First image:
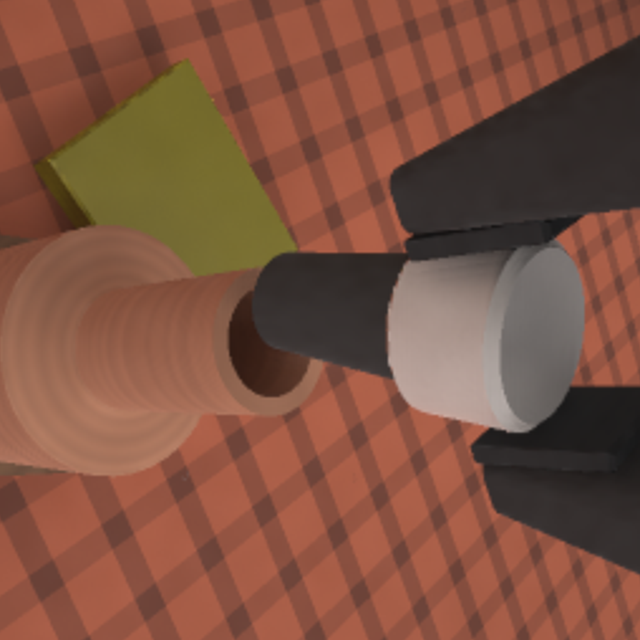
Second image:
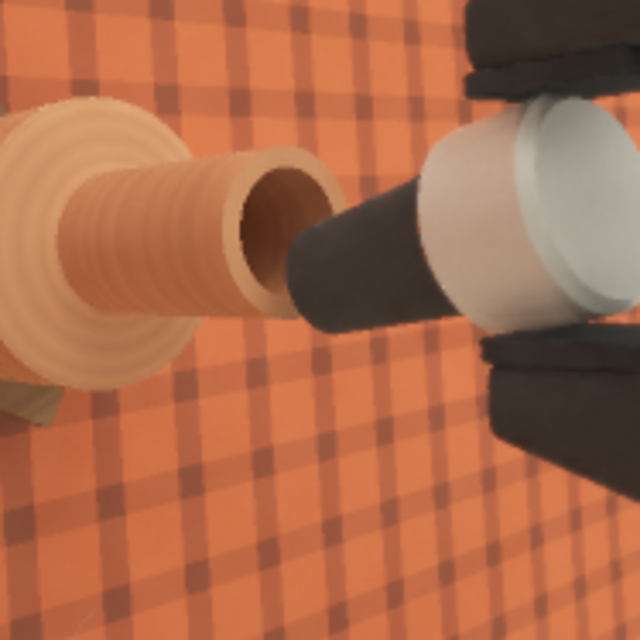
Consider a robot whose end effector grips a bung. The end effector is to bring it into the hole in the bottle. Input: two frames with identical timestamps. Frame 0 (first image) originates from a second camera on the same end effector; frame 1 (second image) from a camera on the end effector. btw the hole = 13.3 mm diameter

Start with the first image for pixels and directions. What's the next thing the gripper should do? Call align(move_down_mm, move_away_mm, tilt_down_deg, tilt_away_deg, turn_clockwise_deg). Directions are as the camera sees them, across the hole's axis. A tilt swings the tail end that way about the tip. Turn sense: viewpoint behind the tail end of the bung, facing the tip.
align(4.4, 1.8, -10, -5, 0)
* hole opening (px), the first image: (271, 341)
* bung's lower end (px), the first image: (286, 300)
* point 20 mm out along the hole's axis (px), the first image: (402, 333)
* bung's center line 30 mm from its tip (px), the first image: (533, 334)
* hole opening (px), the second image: (290, 232)
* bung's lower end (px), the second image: (328, 279)
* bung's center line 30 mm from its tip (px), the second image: (588, 200)
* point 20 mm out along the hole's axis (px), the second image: (445, 223)
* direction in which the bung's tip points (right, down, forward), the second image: [-0.62, 0.24, 0.75]
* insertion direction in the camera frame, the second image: [-0.65, 0.05, 0.75]
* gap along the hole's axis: 5.0 mm
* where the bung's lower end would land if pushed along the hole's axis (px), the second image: (293, 279)
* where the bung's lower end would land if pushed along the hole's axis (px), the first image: (257, 303)
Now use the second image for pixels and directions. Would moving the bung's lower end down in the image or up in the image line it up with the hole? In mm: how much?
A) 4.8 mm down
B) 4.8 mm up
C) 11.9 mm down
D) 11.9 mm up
B
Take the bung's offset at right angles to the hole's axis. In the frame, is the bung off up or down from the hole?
down
